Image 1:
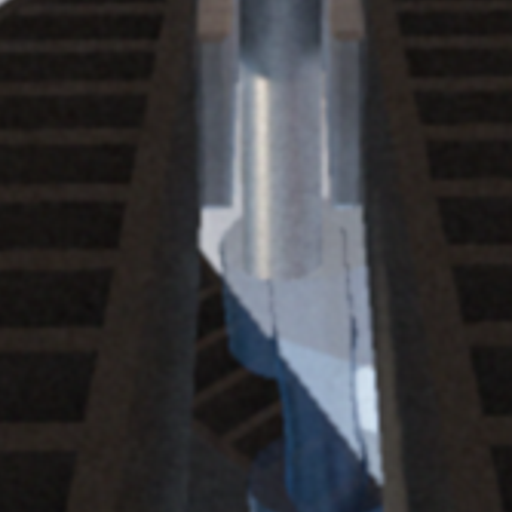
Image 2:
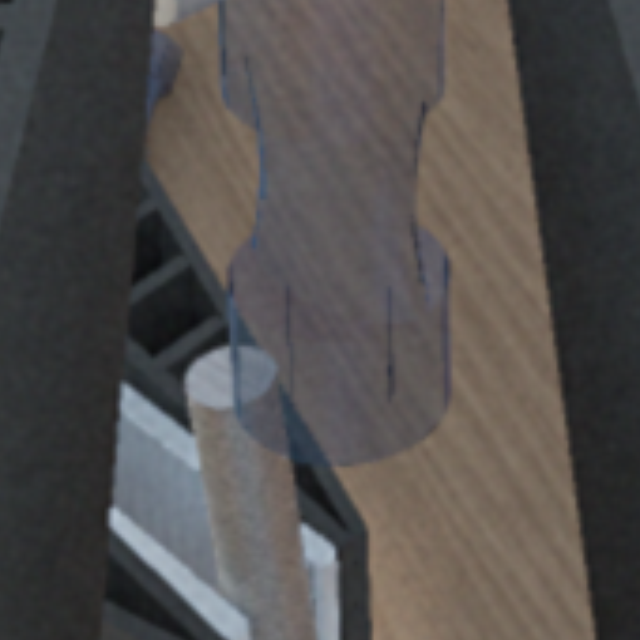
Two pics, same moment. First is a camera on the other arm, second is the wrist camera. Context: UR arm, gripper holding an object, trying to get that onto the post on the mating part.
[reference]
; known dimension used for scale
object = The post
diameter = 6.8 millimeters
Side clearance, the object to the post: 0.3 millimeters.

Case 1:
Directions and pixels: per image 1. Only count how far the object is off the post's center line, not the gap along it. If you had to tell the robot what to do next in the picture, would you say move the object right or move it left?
I'd say move it left.

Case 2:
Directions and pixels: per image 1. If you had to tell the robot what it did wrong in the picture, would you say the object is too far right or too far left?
I'd say it's too far right.

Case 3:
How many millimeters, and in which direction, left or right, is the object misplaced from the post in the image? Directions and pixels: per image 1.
1.9 mm, right

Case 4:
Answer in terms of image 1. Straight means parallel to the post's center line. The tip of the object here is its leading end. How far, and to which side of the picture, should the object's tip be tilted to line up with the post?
4.8° to the right

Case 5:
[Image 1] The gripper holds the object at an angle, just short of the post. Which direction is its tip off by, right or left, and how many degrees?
Left, 4.8 degrees

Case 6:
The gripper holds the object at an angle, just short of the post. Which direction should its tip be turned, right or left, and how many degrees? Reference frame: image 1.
Right, 4.8 degrees

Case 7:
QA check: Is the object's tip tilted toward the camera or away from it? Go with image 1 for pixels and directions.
The tip is tilted 3.3° toward the camera.

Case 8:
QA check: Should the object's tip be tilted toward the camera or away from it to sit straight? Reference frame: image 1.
The tip should be tilted 3.3° away from the camera.

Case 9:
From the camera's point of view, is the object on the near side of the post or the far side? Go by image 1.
The far side.

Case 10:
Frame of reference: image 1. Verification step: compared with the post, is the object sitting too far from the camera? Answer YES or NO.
YES

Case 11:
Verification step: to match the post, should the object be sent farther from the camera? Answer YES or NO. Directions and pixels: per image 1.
NO
